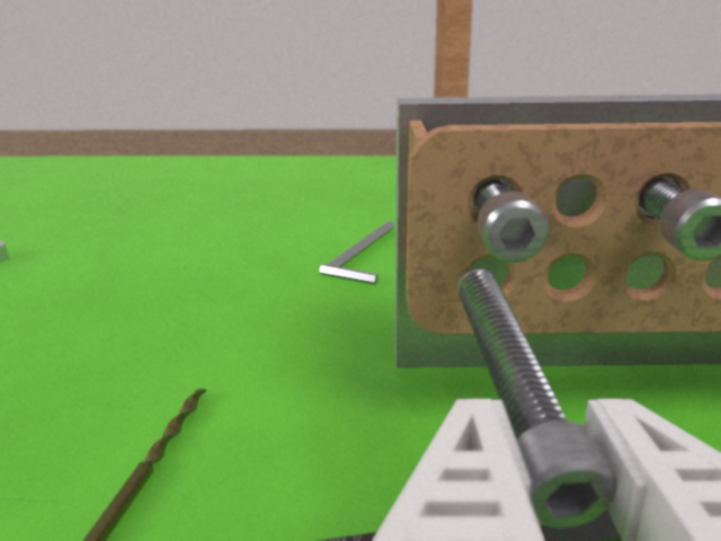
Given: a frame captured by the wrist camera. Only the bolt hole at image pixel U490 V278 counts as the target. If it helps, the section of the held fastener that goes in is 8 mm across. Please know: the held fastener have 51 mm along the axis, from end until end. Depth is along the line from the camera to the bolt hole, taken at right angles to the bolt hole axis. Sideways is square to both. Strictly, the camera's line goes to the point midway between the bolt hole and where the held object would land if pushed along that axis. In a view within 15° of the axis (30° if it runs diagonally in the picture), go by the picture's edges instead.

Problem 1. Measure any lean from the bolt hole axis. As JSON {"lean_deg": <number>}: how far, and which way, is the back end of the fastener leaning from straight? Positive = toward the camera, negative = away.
{"lean_deg": -9}
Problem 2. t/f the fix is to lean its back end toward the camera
true
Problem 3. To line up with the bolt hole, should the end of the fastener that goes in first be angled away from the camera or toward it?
away
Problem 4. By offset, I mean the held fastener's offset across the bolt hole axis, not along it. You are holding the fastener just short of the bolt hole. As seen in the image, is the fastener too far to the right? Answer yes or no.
No
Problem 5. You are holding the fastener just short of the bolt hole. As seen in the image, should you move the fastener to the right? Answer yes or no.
Yes
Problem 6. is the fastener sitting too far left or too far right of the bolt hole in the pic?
too far left
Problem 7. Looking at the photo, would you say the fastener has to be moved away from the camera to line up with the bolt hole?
Yes
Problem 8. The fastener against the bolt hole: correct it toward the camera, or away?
away
